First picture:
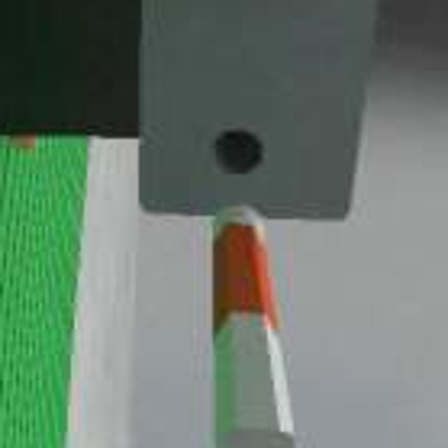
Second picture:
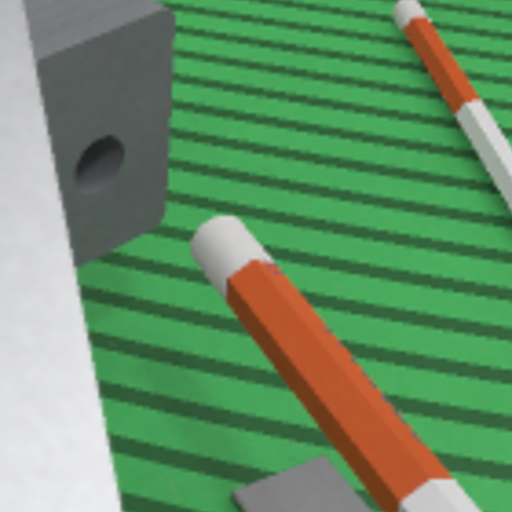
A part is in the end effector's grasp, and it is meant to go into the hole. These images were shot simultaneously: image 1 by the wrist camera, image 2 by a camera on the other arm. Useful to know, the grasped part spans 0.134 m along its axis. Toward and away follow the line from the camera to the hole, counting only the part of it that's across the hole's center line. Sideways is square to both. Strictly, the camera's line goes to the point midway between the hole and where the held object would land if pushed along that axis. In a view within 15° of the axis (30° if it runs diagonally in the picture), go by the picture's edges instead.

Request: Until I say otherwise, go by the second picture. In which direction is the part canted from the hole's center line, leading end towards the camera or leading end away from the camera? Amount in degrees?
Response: 13 degrees away

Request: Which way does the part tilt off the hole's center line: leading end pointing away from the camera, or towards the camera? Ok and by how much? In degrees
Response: 13 degrees away

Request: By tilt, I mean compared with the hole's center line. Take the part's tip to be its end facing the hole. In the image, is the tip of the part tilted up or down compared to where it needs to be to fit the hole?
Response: up

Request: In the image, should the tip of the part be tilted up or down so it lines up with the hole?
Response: down

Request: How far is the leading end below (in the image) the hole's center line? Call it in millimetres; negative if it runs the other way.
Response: -1
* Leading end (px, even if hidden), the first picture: [236, 226]
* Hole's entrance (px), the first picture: [237, 152]
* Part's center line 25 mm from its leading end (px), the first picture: [239, 262]
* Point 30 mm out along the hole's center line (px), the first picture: [236, 224]
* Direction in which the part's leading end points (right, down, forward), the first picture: [-0.11, -0.43, 0.90]
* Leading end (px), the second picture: [214, 236]
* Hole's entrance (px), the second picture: [99, 164]
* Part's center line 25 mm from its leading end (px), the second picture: [284, 326]
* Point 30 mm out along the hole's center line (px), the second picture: [213, 242]
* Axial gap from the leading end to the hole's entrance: 29 mm
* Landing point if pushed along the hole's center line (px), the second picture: [104, 162]
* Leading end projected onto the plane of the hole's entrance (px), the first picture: [237, 156]

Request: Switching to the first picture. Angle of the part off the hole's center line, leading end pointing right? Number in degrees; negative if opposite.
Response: -1

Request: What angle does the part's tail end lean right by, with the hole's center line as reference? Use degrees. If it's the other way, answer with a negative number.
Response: 1
